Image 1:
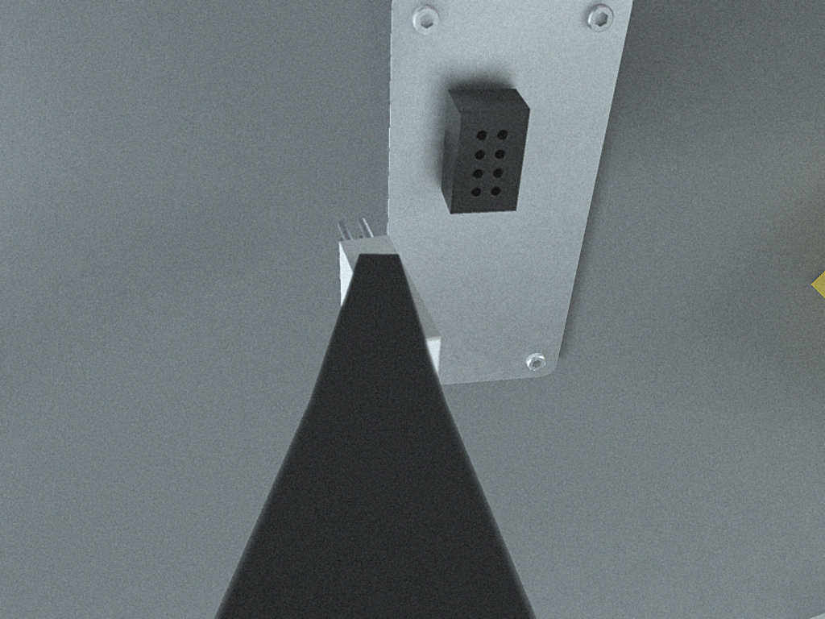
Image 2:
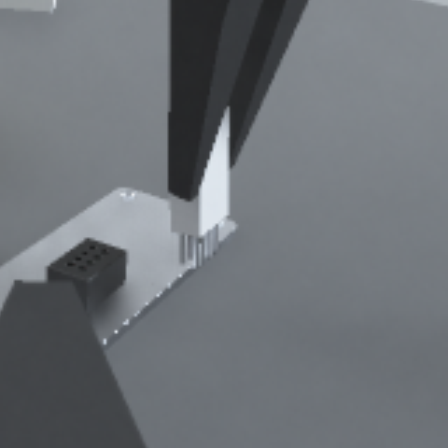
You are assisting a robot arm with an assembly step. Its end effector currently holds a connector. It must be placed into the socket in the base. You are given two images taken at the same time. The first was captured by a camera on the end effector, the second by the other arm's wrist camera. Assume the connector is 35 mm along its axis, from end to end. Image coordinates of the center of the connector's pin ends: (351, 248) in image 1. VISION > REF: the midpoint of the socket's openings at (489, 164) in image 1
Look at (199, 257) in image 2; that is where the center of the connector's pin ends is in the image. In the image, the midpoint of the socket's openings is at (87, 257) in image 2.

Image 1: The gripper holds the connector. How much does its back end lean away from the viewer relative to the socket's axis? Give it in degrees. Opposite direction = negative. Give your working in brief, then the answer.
If it were straight, the connector would be seen about 33° from end-on
It's seen about 35° from end-on
Its back end leans 35 - 33 = 2° away from the viewer, so its tip points toward the viewer
Answer: 2
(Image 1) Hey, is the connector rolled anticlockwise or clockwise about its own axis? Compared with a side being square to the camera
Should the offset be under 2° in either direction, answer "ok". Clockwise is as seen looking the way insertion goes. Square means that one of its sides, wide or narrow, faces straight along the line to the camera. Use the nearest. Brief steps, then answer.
Across its tip, its midline runs from (338, 250) to (364, 246)
Square to the camera, that would run from (339, 253) to (364, 243)
So it's rolled about 19° clockwise
Answer: clockwise
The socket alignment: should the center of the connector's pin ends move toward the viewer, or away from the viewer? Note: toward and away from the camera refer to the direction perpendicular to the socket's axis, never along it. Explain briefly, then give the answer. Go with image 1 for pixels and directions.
Image 1: tip at (351, 248), socket at (489, 164)
Image 2: tip at (199, 257), socket at (87, 257)
Let g be the gap along the axis, d the offset away from image 1's camera, and s the offset to the right in image 1
s ≈ -26.9 mm
In image 1 it looks 1.2 mm out along the axis: 0.5 g + 0.84 d + 0.18 s = 1.2
In image 2 it looks 2.0 mm out along the axis: 0.88 g + 0.47 d + 0.1 s = 2.0
Solving: g = 2.2 mm, d = 5.9 mm
Answer: toward
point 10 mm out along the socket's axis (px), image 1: (504, 193)
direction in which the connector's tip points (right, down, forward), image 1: [-0.30, -0.60, 0.75]
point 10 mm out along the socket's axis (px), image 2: (90, 220)
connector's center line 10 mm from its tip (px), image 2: (199, 218)
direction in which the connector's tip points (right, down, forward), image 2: [0.07, 0.83, 0.56]
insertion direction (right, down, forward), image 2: [-0.06, 0.78, 0.62]
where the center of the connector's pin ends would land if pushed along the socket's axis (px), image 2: (198, 264)
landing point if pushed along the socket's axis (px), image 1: (350, 242)
